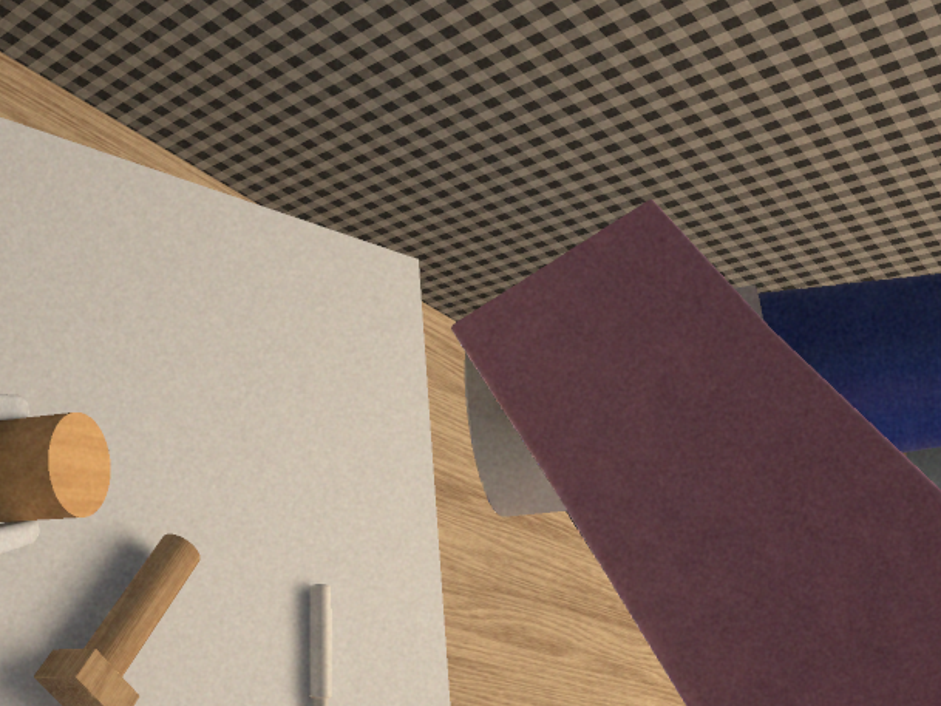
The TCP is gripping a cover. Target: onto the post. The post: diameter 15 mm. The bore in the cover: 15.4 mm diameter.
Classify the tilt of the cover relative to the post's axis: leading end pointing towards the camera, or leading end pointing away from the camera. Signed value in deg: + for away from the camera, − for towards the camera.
-1
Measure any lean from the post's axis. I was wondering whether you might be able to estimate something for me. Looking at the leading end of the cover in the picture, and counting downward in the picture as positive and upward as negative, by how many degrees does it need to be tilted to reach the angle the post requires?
-3°
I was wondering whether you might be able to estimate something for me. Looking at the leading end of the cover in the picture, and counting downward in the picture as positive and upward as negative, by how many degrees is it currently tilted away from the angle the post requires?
+3°
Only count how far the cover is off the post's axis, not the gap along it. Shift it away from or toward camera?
Away
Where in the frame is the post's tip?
(80, 464)
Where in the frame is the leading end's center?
(489, 421)
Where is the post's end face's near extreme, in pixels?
(48, 467)
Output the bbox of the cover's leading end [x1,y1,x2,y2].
[463, 325, 511, 516]
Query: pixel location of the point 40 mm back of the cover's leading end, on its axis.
(882, 367)
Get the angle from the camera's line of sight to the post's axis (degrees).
55°
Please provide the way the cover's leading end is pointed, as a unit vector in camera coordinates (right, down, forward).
[-0.91, 0.13, 0.40]
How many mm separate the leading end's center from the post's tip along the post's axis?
59.1 mm
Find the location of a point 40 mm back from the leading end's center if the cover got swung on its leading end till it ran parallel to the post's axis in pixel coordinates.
(885, 386)
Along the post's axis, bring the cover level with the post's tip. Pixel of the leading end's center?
(71, 457)
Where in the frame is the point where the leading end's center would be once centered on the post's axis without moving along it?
(494, 429)
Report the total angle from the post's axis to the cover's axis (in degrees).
3°
